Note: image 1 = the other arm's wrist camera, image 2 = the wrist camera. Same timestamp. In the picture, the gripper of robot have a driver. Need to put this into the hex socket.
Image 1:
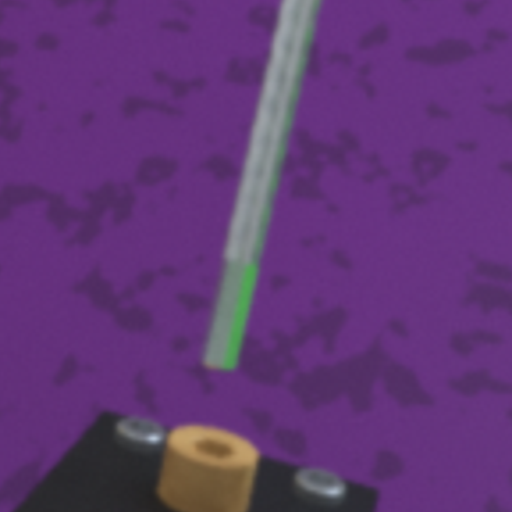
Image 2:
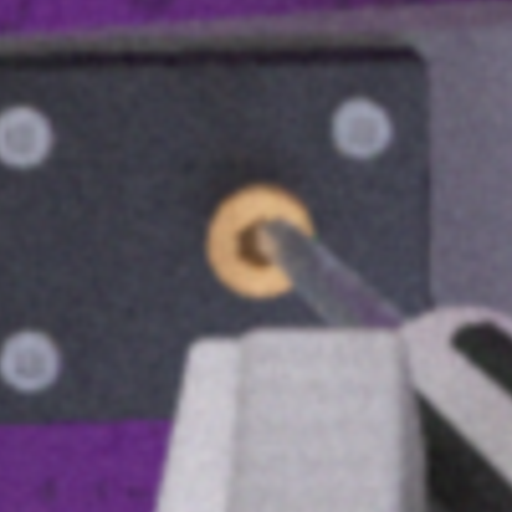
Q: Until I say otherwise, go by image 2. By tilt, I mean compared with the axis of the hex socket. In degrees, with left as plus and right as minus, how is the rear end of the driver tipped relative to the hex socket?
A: -9°
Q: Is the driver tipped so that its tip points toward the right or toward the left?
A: Its tip points toward the left.
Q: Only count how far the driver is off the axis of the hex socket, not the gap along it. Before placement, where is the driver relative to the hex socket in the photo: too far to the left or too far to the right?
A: It's too far to the right.
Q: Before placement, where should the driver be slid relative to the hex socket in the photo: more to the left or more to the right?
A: It should be slid more to the left.
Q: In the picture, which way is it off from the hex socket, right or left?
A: right
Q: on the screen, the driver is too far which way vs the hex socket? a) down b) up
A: b
